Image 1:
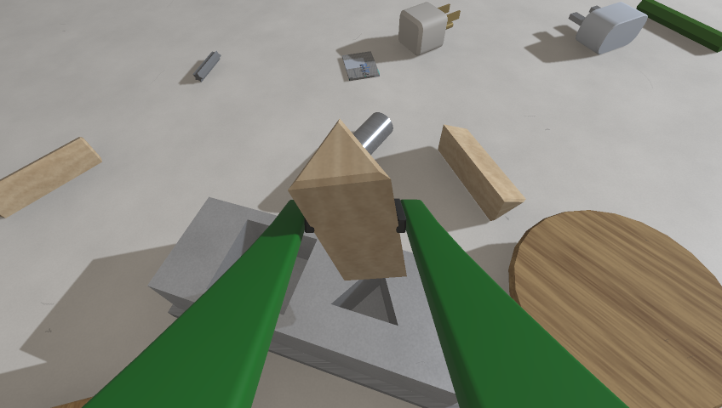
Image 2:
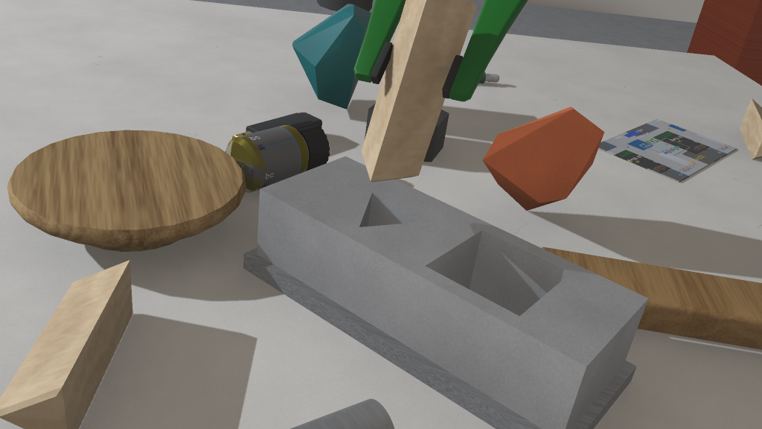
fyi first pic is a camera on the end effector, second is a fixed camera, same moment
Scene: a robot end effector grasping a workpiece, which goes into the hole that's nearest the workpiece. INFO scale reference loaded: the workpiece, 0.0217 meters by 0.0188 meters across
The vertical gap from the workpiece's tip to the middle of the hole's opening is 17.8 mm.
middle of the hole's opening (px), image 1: (369, 295)
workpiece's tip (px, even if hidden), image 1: (375, 262)
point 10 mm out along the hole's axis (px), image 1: (369, 286)
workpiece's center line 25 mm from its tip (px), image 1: (364, 231)
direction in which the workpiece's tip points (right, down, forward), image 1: [0.18, 0.52, 0.84]
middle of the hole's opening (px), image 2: (387, 213)
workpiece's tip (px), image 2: (382, 172)
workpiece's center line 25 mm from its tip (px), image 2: (404, 103)
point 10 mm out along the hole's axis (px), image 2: (391, 187)
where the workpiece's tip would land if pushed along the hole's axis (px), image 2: (376, 218)
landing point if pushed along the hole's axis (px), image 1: (374, 281)
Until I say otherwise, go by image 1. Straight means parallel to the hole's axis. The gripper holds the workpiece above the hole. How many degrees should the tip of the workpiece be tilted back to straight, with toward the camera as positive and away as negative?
+4°
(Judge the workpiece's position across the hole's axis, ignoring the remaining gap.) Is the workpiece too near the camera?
No
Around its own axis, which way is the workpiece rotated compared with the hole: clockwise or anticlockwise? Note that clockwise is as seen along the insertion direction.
anticlockwise
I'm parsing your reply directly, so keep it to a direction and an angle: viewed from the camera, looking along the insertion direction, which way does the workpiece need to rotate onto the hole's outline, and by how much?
clockwise 18°
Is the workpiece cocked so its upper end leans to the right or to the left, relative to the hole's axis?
left
